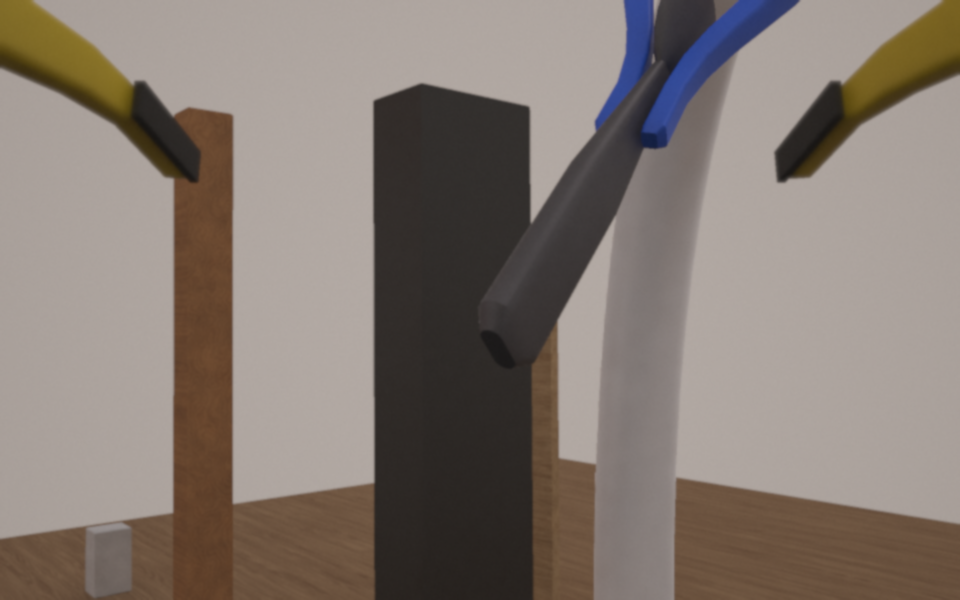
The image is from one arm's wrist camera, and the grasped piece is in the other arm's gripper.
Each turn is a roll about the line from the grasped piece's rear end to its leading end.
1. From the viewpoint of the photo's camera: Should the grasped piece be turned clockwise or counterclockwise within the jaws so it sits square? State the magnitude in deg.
clockwise, 15°

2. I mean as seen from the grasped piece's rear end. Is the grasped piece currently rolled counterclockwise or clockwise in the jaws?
clockwise

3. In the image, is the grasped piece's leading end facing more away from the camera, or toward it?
toward
